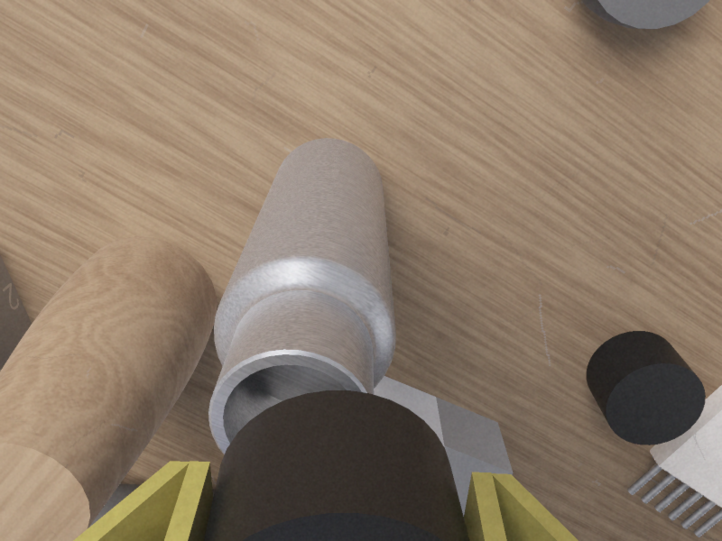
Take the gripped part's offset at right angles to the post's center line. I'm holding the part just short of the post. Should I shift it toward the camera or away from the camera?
I should shift it toward the camera.

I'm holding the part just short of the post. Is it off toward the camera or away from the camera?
It's off away from the camera.

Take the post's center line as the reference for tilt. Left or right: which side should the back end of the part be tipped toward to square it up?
Left

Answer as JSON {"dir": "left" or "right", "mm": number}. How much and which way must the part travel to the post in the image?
{"dir": "left", "mm": 5.1}

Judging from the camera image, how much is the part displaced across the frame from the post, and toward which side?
5.1 mm toward the right

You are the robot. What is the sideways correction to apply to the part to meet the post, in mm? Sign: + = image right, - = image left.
-5.1 mm
